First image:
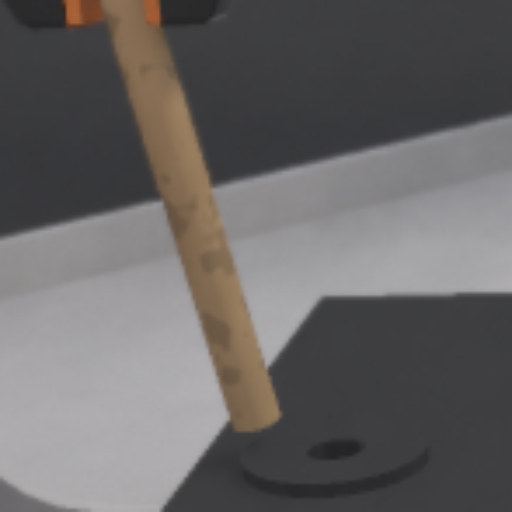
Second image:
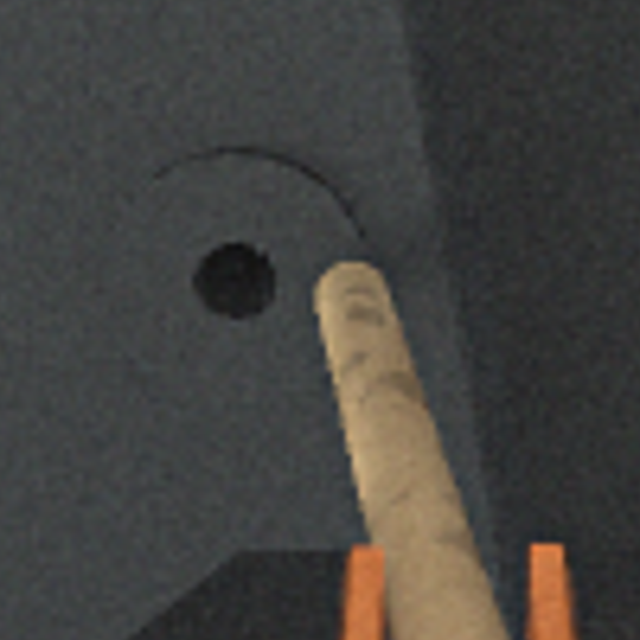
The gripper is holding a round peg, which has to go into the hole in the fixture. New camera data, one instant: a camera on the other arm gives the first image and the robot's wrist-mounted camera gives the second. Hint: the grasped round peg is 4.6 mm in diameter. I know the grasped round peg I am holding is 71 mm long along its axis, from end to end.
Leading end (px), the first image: (256, 421)
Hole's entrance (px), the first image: (335, 448)
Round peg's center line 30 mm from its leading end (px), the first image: (164, 120)
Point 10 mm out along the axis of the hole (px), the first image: (324, 346)
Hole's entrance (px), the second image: (236, 282)
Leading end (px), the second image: (351, 296)
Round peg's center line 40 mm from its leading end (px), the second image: (434, 585)
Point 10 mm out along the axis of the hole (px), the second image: (216, 347)
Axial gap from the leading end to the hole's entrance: 2.3 mm
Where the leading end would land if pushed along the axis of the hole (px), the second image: (353, 282)
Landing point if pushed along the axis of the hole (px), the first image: (259, 444)

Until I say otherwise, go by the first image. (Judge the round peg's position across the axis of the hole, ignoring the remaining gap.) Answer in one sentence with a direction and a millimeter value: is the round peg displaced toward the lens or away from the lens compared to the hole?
It is displaced 3.3 mm away from the lens.

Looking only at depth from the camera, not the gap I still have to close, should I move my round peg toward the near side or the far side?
Toward the near side.

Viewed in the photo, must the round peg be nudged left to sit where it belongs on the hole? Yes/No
No

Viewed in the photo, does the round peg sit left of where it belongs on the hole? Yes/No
Yes

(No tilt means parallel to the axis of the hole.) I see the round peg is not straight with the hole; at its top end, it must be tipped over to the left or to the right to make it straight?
It must be tipped to the right.

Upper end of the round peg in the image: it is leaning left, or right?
left
